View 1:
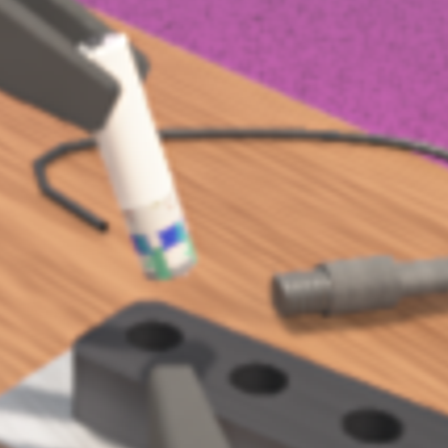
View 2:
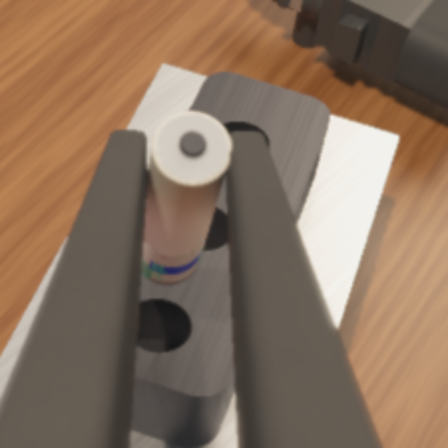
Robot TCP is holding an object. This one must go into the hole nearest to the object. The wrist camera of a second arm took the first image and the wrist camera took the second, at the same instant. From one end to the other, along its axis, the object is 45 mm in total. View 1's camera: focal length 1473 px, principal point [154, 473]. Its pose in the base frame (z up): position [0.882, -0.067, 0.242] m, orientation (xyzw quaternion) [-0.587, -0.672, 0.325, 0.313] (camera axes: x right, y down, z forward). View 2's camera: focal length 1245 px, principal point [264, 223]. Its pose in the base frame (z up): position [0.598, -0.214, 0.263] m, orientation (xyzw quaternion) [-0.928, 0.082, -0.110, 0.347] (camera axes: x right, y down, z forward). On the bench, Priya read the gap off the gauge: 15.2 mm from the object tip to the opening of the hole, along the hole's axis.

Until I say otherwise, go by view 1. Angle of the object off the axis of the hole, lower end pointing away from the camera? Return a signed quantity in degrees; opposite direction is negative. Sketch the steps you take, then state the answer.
If it were straight, the object would be seen about 62° from end-on
It's seen about 69° from end-on
Its back end leans 69 - 62 = 7° further from the camera, so its lower end points nearer to the camera
Final answer: -7
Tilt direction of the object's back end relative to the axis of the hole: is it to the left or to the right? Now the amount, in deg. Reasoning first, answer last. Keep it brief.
Lower end at [170, 269]
30 mm back along its center line: [121, 120]
If it were straight, that would be at [178, 119]
The difference has a component of 57.9 px to the left
At about 5.6 px/mm, that's 57.9 / 5.6 = 10.3 mm
Its back end leans asin(10.3 / 30) = 20° that way, so its lower end points to the right
Final answer: left, 20°
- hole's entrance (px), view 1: [154, 335]
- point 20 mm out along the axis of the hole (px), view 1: [158, 244]
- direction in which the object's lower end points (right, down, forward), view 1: [0.30, 0.83, 0.47]
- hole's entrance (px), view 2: [158, 325]
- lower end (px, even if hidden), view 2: [166, 255]
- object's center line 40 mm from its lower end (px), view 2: [189, 158]
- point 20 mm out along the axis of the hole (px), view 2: [168, 249]
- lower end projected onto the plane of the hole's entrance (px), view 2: [159, 312]
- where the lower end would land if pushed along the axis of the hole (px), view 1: [167, 338]
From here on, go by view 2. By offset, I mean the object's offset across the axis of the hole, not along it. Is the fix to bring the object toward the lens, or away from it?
Toward the lens, 2.7 mm.
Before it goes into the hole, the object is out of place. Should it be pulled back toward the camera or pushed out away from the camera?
Pulled back
